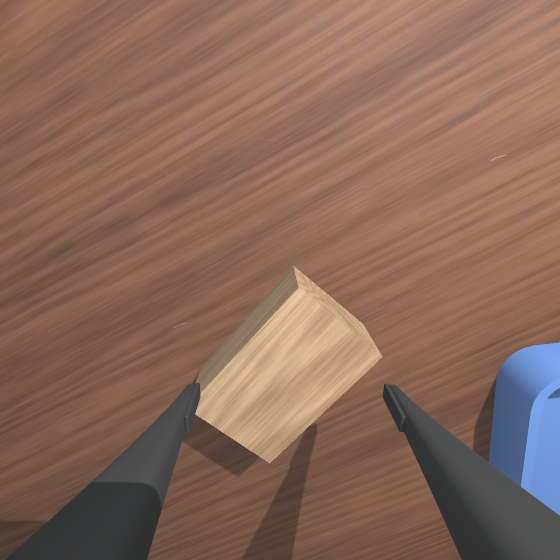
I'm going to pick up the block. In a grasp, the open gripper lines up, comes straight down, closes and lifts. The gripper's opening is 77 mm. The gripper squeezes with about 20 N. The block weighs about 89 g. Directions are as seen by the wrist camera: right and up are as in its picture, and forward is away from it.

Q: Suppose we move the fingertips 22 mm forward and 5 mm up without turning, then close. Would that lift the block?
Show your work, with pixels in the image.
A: Open fingertips: (210, 364) and (370, 364)
Their height above the table: 28 mm
Way in: clear.
The fingers overlap it by 7 mm from their tips.
Width at the pads: 68 mm
Once gripped, the pads press on it about 25° from head-on.
Weight: about 89 g
Center of mass: (281, 362), 8 mm horizontally from the middle of where it's gripped
The pads can hold that.
Answer: Yes

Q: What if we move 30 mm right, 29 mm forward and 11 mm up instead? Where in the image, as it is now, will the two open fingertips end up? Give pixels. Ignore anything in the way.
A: (272, 350) and (424, 351)

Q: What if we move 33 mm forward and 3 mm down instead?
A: (215, 375) and (364, 376)
